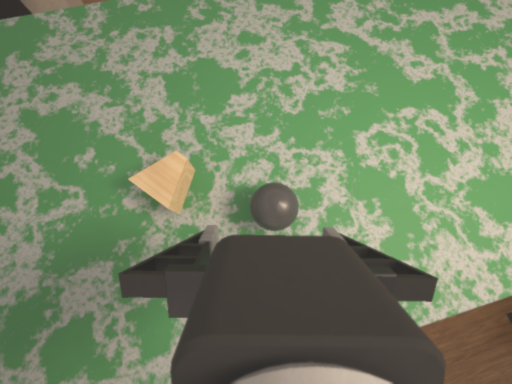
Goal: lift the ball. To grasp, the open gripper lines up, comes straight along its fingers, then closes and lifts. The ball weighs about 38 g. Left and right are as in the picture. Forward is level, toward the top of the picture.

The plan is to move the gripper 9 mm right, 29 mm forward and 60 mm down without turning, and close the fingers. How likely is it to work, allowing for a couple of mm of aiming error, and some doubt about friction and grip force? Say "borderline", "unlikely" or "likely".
likely
